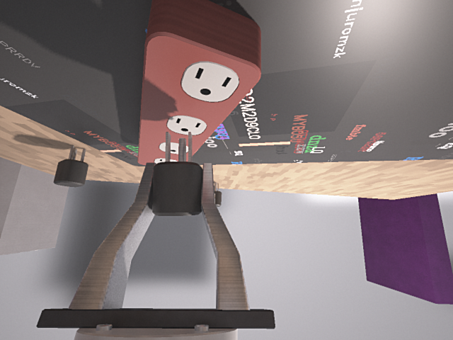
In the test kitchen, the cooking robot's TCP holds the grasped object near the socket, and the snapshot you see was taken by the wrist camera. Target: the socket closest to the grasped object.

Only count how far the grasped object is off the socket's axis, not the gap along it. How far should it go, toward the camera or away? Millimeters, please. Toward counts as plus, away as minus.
-9.7 mm
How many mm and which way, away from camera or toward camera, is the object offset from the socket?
9.7 mm toward the camera.
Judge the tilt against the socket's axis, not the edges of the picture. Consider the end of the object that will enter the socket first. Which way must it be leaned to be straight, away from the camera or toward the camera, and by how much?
Away from the camera, 6°
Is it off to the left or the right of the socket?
left
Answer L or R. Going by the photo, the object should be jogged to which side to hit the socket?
R
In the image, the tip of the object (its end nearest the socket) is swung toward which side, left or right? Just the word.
left
